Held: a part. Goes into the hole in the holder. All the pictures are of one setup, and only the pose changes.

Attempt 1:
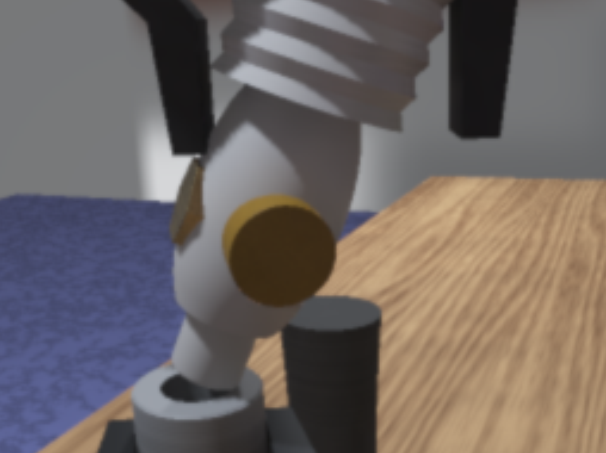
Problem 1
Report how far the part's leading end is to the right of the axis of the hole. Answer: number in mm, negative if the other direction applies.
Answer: 2
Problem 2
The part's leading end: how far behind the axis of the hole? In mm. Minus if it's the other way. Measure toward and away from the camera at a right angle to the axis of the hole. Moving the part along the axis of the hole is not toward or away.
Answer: 0
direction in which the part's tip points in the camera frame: [-0.31, 0.91, 0.27]
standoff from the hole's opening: 3 mm

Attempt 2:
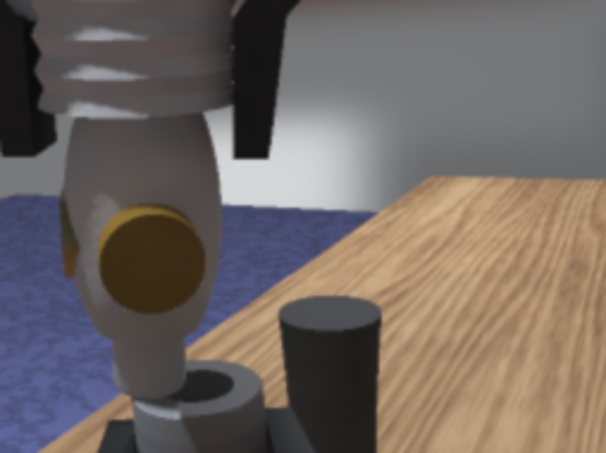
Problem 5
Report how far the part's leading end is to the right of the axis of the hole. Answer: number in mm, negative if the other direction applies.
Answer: -8
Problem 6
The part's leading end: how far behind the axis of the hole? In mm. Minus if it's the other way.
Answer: 2
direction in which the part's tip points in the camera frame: [0.03, 0.95, 0.31]
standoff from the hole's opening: 1 mm

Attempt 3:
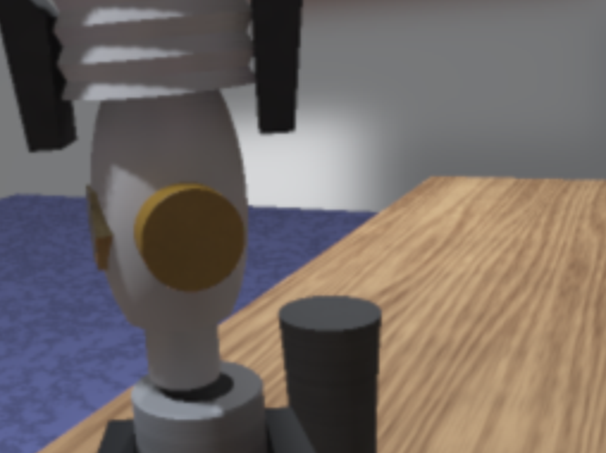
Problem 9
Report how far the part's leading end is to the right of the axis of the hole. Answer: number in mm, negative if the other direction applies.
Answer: -2
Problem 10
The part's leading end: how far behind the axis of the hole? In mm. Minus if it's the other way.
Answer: 1
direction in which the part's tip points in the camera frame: [0.08, 0.97, 0.24]
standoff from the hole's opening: 2 mm

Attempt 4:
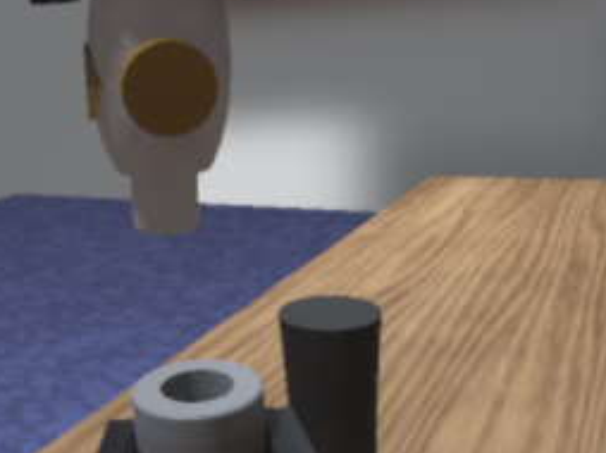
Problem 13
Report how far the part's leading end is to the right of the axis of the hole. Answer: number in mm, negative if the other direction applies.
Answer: -3
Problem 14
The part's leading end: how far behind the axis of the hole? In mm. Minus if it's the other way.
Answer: 19
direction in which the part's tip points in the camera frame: [0.04, 0.95, 0.32]
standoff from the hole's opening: 23 mm

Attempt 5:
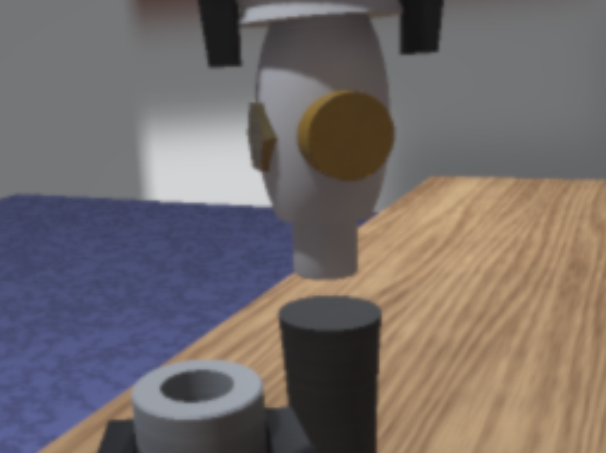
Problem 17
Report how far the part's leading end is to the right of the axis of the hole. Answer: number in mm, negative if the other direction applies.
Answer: 23
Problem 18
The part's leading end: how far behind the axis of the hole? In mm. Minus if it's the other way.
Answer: 25
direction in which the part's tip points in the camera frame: [0.07, 0.98, 0.20]
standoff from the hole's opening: 10 mm

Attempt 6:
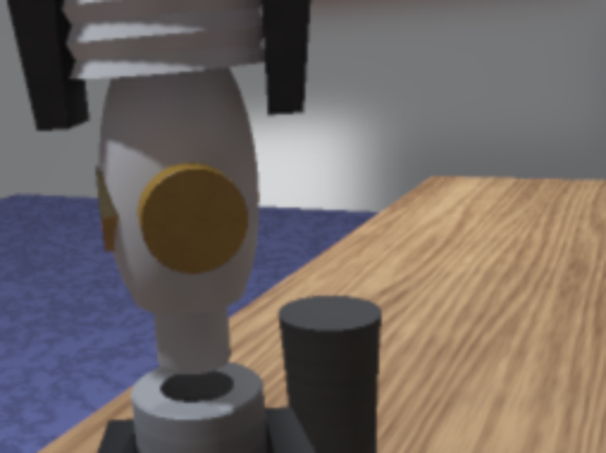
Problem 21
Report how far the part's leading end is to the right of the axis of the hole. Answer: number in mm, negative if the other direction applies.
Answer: 0
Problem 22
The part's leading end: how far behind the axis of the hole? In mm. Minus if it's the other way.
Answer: 0
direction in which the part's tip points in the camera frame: [0.08, 0.97, 0.24]
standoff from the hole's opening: 5 mm

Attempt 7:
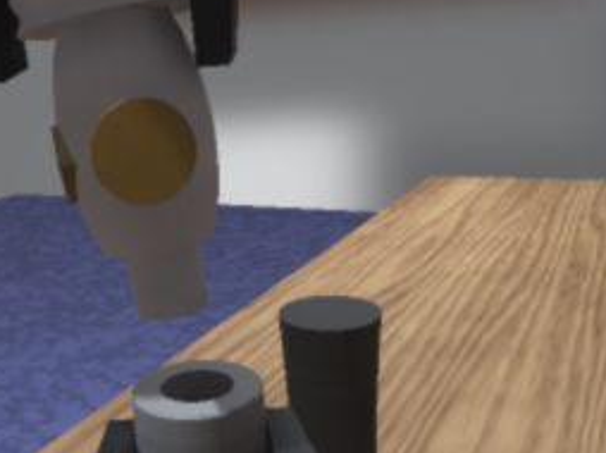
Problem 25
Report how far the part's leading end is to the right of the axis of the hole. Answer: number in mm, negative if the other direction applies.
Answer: -3
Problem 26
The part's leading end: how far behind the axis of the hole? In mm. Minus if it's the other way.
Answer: 2
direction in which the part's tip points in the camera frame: [0.20, 0.97, 0.16]
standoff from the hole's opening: 13 mm

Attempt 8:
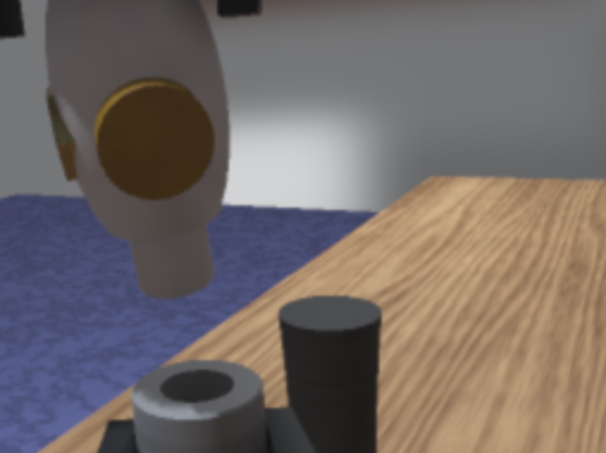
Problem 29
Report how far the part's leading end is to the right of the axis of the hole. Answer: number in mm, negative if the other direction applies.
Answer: -2
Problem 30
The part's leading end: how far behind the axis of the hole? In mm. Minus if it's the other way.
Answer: -2
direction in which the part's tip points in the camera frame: [0.18, 0.91, 0.38]
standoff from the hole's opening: 19 mm
